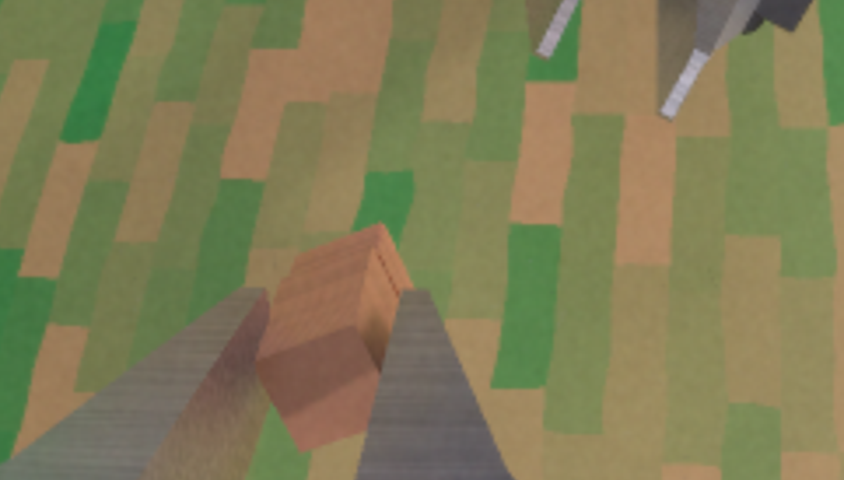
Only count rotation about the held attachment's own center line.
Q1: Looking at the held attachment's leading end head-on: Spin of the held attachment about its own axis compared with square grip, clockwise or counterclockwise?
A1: Clockwise
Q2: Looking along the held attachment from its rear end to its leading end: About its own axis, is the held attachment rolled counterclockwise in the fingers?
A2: Yes
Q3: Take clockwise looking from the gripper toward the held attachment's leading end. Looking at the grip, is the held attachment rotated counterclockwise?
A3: Yes
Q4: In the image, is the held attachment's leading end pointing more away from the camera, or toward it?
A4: Away
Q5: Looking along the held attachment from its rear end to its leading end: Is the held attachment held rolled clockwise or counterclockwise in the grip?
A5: Counterclockwise
